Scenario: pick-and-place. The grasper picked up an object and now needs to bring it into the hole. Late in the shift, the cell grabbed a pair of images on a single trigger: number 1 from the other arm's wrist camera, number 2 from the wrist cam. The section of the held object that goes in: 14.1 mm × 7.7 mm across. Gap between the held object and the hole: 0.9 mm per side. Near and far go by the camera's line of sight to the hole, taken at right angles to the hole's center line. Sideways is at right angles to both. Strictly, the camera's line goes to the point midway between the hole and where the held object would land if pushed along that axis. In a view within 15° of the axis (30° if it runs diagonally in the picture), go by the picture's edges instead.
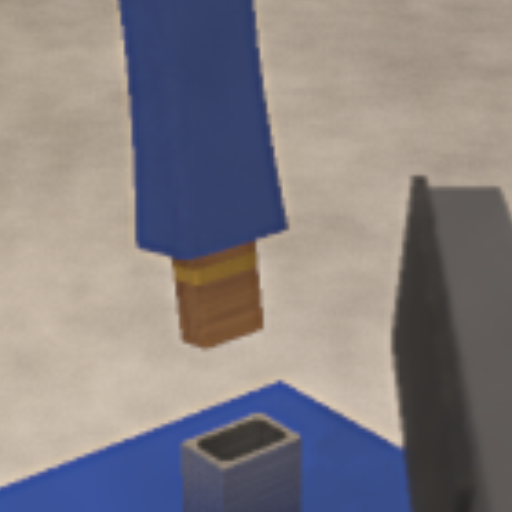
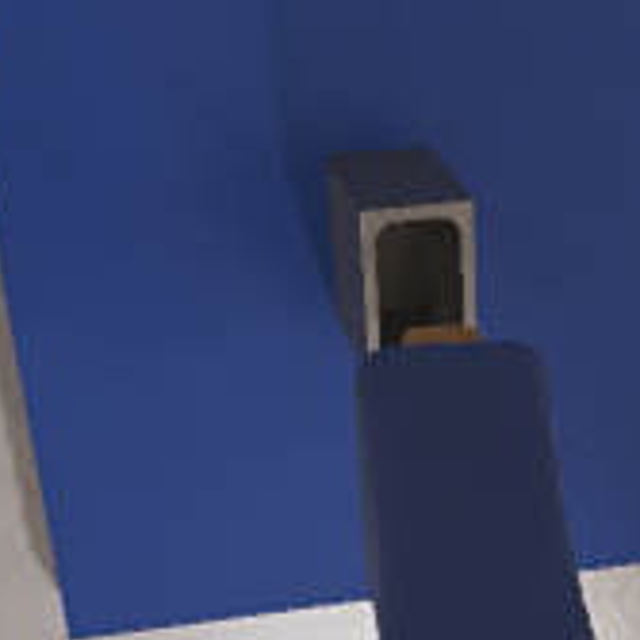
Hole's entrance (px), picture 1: [242, 439]
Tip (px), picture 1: [223, 335]
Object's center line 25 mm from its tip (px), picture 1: [208, 199]
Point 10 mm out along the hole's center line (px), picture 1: [242, 391]
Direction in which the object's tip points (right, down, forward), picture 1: [0.12, 0.95, 0.28]
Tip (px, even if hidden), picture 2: [443, 394]
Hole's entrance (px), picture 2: [420, 295]
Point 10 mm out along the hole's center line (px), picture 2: [440, 327]
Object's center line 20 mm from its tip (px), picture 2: [455, 480]
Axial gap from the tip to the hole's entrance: 21.1 mm
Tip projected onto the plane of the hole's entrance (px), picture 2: [400, 320]
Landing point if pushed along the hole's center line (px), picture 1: [223, 439]
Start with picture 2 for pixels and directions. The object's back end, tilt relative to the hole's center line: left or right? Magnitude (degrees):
8.3° left
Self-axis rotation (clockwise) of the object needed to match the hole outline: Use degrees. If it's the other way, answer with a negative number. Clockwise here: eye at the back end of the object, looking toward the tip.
-0.1
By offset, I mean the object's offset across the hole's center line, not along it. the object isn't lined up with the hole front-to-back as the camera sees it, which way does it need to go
forward, toward the camera
